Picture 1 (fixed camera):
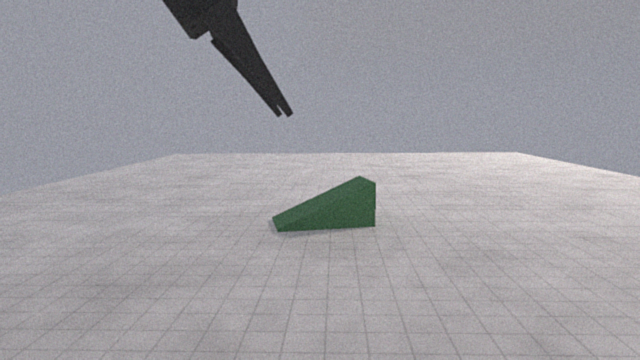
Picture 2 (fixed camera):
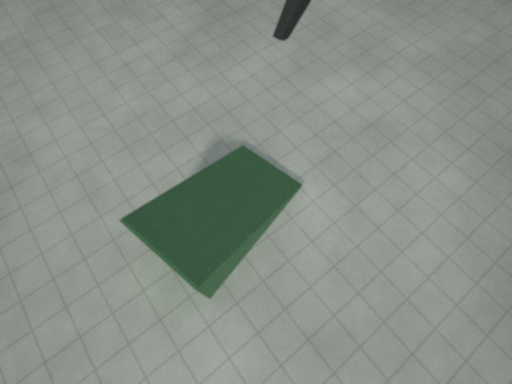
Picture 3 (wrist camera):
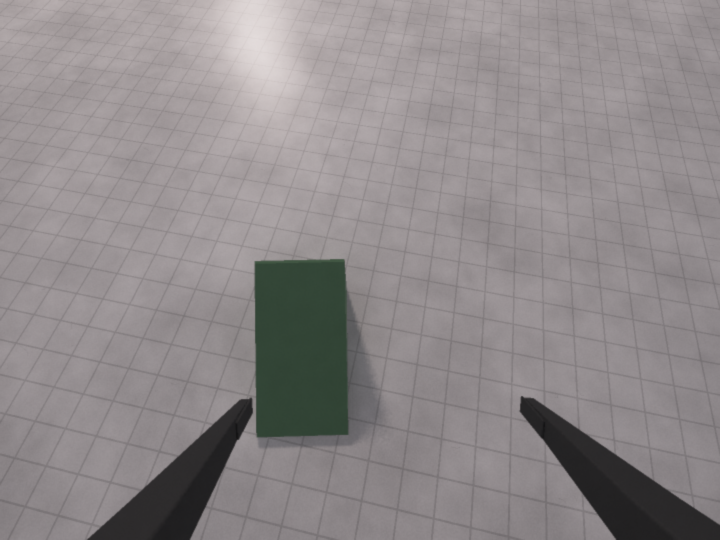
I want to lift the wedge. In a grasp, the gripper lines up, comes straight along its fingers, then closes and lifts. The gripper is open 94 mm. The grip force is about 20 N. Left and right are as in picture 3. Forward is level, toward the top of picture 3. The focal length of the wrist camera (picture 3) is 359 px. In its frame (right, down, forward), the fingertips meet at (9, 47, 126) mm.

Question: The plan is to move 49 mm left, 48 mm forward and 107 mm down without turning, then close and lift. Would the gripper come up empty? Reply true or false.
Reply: false

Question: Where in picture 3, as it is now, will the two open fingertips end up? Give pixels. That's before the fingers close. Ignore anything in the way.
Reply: (231, 343) and (369, 343)

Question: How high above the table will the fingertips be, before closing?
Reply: 6 mm
